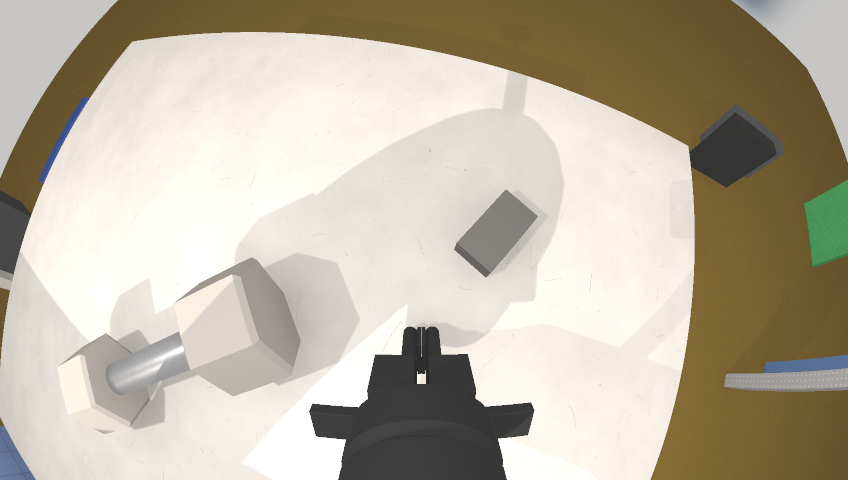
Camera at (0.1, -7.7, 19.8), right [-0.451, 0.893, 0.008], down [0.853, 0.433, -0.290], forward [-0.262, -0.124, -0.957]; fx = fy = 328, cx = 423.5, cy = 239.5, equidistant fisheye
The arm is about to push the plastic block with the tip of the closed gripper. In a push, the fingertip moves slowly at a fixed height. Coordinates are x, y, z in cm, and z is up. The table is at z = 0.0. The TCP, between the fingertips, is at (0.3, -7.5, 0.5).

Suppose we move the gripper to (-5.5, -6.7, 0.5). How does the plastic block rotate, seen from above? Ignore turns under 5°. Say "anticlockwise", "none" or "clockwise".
none

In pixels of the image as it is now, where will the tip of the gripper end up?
(476, 259)

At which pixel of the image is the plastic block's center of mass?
(496, 233)
